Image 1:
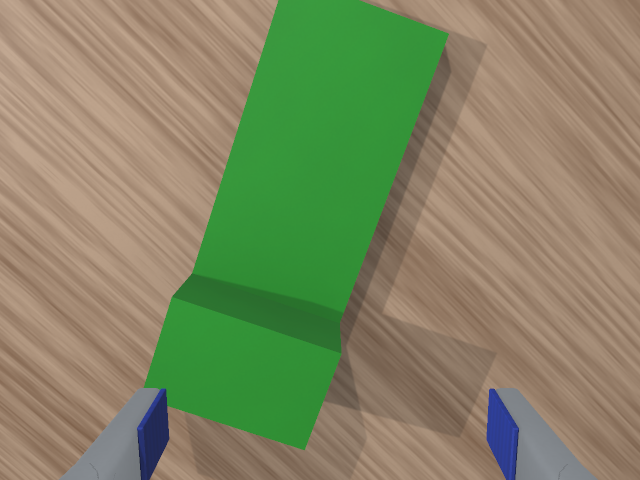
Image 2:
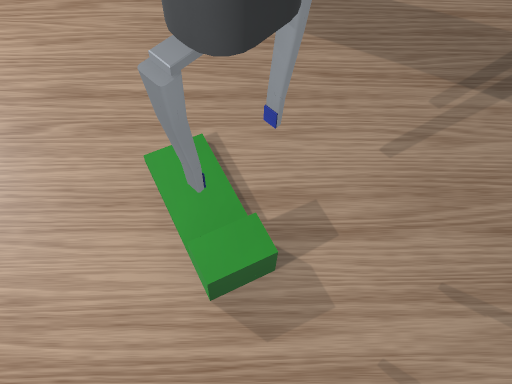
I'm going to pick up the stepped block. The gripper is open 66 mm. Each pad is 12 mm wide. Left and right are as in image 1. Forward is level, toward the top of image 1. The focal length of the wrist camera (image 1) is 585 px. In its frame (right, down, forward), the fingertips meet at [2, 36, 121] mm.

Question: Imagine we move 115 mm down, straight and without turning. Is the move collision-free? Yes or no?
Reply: No
